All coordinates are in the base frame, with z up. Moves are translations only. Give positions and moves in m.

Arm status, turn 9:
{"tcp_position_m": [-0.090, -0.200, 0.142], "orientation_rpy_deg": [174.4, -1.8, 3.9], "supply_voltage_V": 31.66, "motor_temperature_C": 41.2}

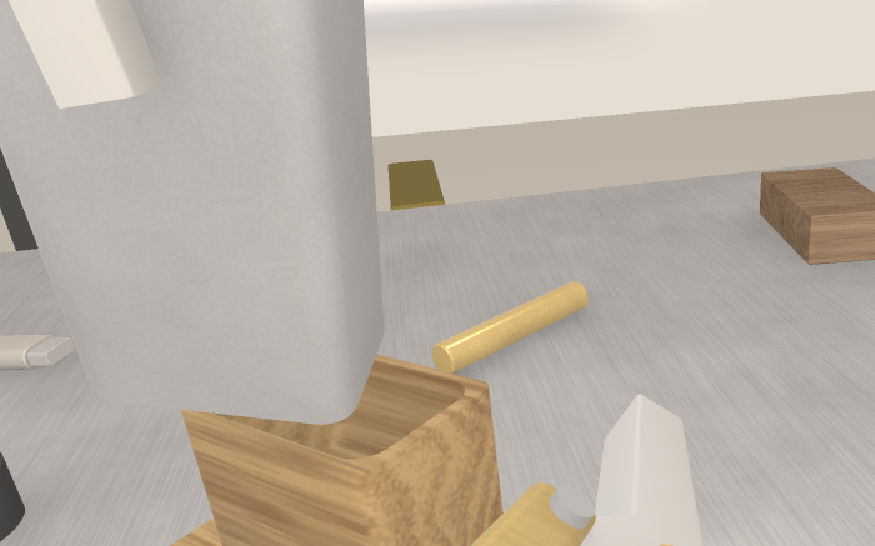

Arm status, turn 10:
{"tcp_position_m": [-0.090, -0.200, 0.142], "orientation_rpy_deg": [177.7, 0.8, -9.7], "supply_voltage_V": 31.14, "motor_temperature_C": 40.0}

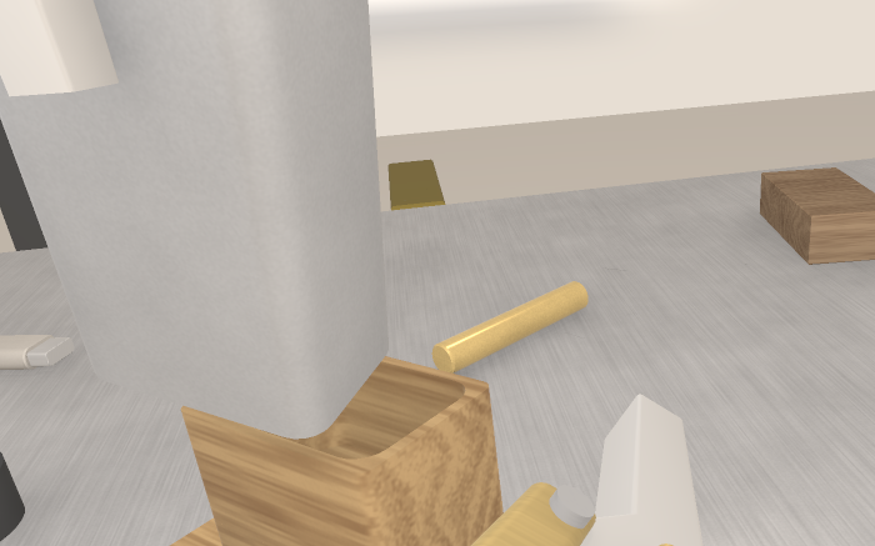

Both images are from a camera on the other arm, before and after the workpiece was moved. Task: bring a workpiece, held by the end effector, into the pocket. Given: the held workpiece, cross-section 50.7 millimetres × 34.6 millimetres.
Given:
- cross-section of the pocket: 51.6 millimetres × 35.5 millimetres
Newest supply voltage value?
31.14 V
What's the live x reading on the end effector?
-0.090 m
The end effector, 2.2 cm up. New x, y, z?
[-0.090, -0.200, 0.164]
